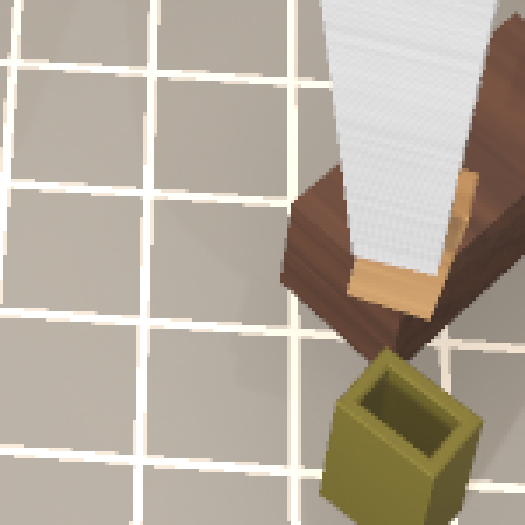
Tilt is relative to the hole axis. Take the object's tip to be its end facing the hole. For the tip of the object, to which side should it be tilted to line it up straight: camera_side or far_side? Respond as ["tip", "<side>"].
["tip", "camera_side"]

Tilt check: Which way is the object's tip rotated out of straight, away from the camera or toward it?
The tip is rotated 8° away from the camera.

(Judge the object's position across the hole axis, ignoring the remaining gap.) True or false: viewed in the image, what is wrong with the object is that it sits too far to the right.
False

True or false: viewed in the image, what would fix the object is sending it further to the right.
True

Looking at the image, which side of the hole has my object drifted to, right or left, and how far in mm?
Left, 6.7 mm

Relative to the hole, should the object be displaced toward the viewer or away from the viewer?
Toward the viewer

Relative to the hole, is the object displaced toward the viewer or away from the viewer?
Away from the viewer

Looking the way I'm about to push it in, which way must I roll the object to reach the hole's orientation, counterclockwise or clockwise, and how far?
Clockwise, 24°.

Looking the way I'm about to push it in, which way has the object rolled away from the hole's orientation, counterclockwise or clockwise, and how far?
Counterclockwise, 24°.

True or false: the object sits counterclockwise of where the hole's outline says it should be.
True.
